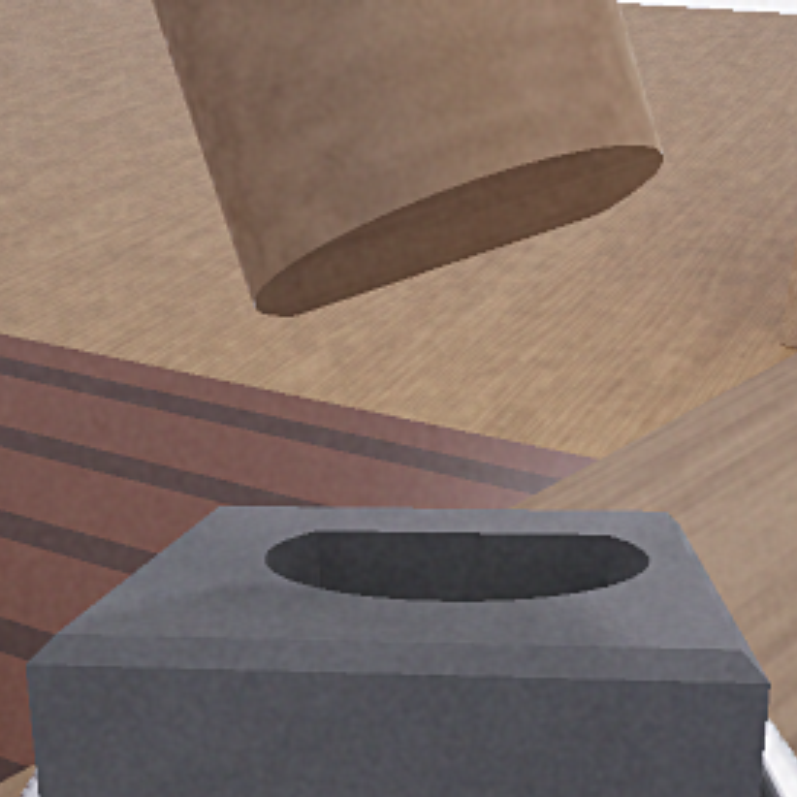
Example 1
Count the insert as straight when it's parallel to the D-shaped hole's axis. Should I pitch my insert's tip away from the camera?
Yes.

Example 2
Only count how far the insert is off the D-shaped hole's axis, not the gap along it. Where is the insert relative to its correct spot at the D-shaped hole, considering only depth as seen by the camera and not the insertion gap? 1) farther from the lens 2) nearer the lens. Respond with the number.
2

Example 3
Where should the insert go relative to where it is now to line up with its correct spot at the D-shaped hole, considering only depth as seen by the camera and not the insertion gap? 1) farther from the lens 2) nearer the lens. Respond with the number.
1

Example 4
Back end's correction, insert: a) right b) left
a
